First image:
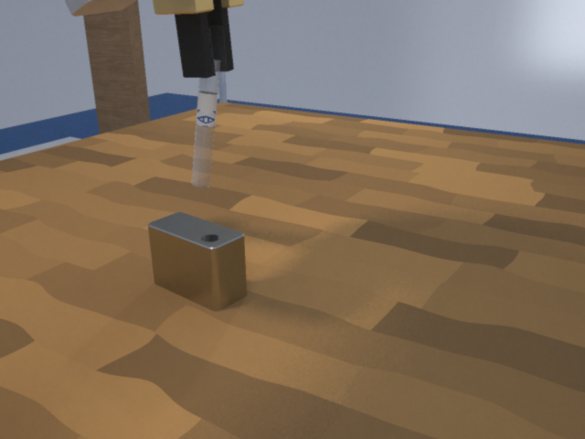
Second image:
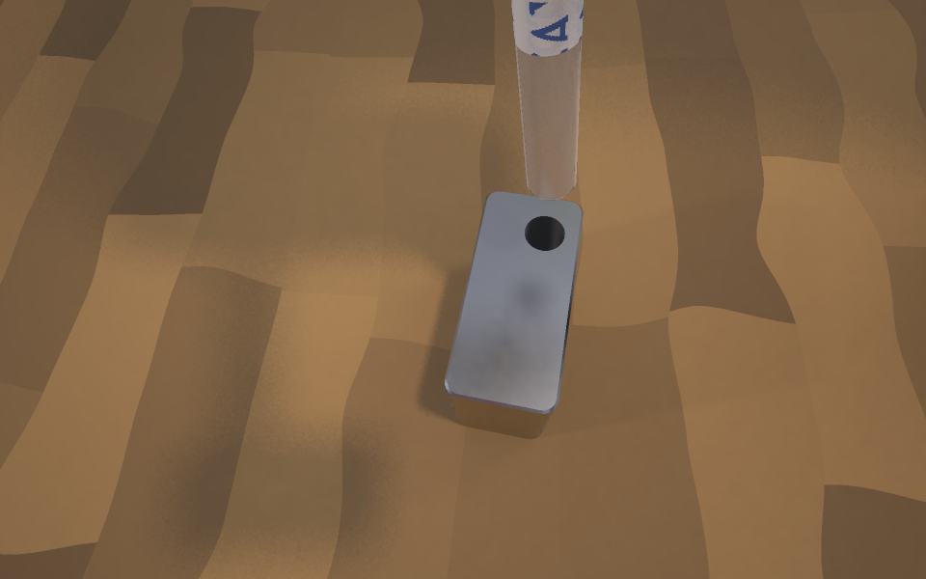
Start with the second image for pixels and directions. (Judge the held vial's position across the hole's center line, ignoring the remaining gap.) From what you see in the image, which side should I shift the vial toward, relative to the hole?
The right
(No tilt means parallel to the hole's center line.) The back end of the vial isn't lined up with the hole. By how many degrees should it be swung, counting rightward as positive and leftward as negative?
+8°
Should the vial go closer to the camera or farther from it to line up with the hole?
Farther
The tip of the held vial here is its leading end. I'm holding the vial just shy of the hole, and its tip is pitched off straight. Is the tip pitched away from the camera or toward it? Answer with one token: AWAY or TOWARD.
TOWARD
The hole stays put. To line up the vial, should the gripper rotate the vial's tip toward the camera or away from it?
Rotate the tip 4° away from the camera.
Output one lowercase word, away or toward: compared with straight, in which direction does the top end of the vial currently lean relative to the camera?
away
